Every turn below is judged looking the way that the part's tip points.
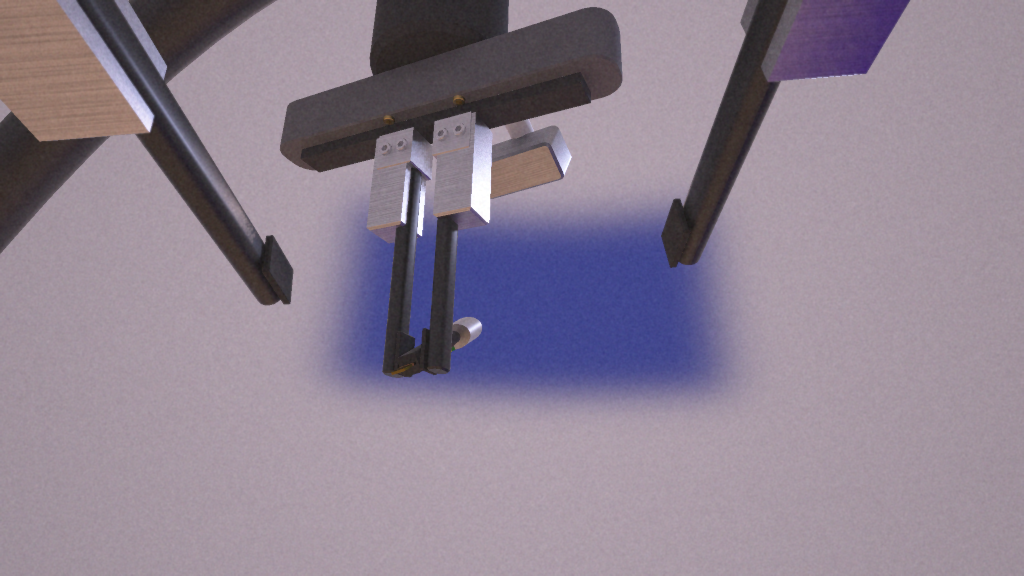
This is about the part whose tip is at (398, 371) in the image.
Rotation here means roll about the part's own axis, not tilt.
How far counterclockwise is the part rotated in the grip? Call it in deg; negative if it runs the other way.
-11
